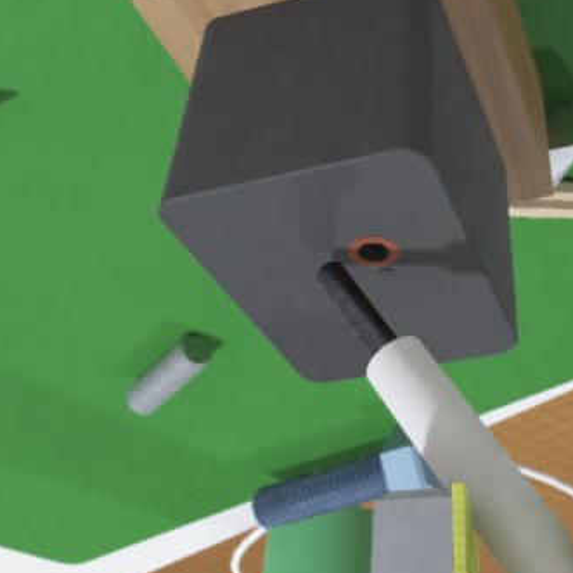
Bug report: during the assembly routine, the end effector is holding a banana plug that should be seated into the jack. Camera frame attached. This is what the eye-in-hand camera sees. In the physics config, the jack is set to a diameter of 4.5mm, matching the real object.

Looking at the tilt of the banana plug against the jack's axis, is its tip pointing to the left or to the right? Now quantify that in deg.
31 degrees left
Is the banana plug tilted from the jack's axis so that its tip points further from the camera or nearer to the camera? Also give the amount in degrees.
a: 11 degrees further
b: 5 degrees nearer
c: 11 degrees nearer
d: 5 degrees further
a
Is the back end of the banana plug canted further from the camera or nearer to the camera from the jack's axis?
nearer
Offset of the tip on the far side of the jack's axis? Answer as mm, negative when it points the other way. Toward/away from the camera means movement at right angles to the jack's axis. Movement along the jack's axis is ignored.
1
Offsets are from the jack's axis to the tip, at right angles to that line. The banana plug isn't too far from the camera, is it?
Yes, it is.
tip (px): [327, 269]
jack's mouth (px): [373, 252]
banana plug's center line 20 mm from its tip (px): [402, 371]
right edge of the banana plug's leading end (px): [336, 266]
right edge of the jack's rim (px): [389, 253]
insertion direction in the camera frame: [-0.03, -0.76, 0.65]
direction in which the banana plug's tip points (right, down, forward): [-0.56, -0.57, 0.61]
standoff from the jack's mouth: 2 mm
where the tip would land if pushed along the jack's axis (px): [329, 255]
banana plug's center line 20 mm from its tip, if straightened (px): [315, 403]
